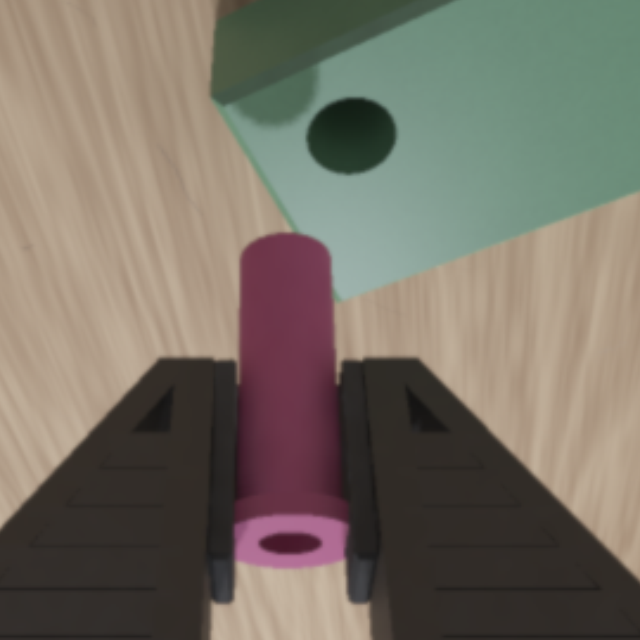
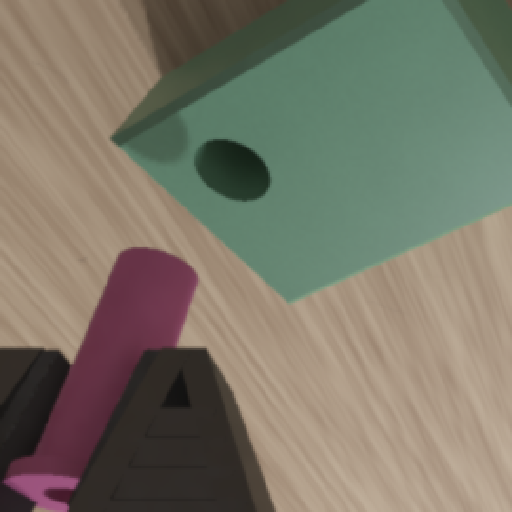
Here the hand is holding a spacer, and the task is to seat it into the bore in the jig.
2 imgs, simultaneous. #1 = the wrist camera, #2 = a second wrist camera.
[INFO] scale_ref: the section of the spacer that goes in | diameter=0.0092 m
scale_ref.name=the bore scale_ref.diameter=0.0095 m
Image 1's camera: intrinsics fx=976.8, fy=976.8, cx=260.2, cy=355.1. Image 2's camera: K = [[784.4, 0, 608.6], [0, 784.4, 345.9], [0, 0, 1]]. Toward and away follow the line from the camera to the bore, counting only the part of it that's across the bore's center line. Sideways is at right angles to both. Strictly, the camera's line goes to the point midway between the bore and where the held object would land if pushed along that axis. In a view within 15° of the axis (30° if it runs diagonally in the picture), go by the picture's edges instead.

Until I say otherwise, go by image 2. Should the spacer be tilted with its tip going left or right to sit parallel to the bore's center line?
Right

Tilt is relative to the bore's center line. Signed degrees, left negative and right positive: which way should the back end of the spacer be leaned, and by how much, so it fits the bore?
-8°

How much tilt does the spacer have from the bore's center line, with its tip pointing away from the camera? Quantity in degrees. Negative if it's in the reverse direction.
-10

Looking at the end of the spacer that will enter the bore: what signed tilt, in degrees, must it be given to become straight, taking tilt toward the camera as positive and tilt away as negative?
-10°

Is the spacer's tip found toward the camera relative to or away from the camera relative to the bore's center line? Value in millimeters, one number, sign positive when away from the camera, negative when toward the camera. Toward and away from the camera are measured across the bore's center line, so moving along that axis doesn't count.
9.2

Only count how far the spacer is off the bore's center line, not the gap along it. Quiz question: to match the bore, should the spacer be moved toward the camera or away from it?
Toward it

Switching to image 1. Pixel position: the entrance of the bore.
[351, 137]

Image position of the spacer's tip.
[285, 261]

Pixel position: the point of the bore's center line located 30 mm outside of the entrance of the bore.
[374, 337]

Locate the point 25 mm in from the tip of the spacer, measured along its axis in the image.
[289, 491]

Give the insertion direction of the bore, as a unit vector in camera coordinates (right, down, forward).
[0.00, -0.71, 0.70]

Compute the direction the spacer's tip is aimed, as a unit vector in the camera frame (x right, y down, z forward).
[0.00, -0.85, 0.53]

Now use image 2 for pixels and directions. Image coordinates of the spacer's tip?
[158, 270]

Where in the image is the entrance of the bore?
[232, 171]

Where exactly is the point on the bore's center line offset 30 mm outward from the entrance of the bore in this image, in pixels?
[135, 331]

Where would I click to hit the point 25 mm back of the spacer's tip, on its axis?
[88, 455]

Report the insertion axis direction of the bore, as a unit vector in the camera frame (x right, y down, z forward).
[0.00, -0.71, 0.70]

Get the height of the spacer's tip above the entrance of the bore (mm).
12.9 mm

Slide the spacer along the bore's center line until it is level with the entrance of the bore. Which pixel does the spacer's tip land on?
[196, 209]

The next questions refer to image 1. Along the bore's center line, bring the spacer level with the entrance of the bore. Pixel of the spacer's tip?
[283, 185]

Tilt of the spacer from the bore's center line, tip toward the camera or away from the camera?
Toward

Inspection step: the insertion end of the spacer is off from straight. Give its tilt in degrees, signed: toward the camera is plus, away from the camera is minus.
13°
